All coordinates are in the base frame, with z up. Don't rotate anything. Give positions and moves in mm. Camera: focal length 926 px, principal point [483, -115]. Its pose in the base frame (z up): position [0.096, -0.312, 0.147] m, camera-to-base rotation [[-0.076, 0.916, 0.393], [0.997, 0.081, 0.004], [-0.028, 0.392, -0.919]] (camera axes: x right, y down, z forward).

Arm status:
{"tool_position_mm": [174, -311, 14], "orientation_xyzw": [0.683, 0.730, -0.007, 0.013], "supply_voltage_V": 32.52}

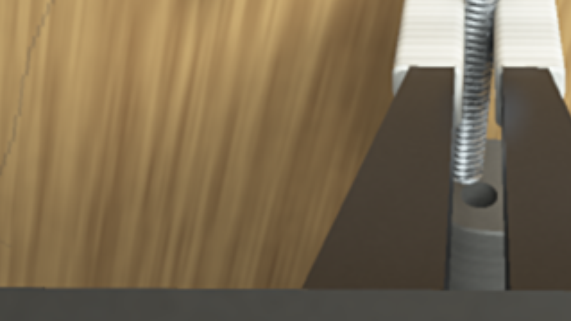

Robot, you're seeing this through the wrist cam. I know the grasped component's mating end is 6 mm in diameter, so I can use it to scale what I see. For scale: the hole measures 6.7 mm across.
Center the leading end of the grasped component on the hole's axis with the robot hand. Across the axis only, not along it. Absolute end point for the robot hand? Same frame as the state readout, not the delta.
[174, -308, 9]

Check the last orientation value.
[0.683, 0.730, -0.007, 0.013]
